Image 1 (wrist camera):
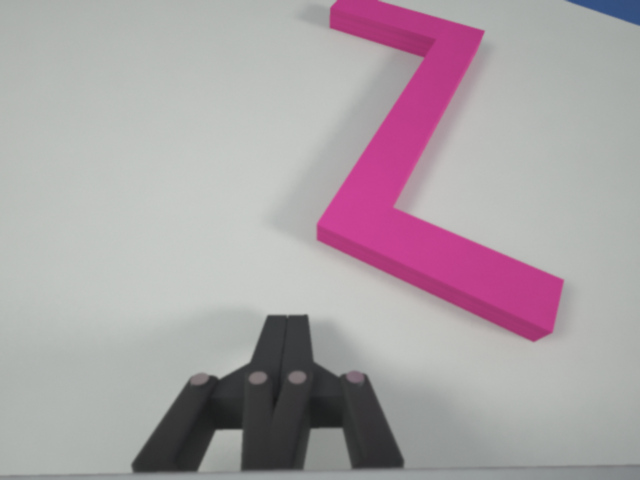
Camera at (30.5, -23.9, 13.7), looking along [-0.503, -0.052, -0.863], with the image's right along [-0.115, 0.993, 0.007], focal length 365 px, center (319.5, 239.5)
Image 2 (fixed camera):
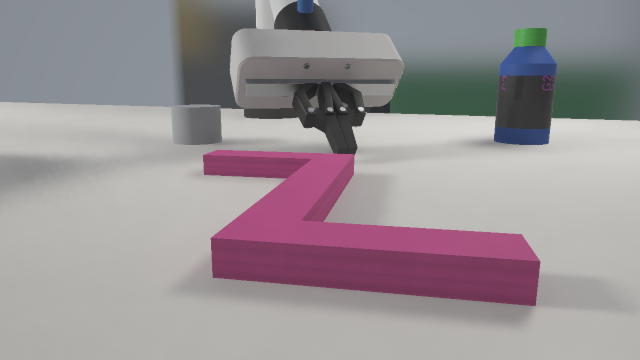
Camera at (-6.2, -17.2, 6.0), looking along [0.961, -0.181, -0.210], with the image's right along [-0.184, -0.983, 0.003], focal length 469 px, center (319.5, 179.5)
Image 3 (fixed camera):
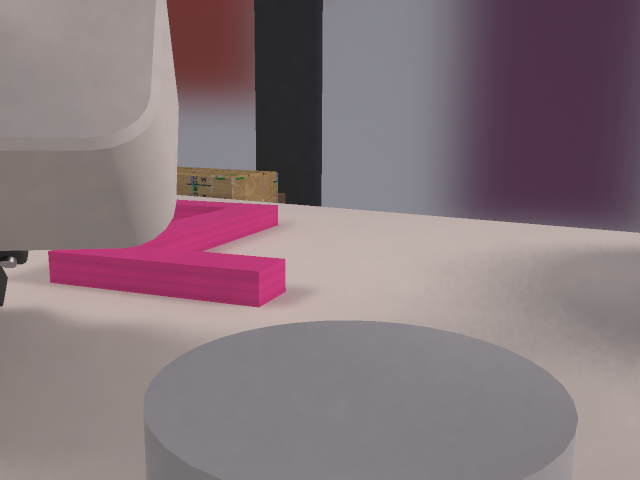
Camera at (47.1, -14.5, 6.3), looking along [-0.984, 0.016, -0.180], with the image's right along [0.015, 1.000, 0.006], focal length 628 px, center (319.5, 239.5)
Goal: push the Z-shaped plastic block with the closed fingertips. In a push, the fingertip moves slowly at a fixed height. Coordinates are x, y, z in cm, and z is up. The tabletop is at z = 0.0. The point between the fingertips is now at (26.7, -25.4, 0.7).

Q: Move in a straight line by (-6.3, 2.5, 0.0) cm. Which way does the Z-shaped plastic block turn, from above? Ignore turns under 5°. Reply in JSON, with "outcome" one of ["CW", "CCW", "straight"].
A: {"outcome": "straight"}
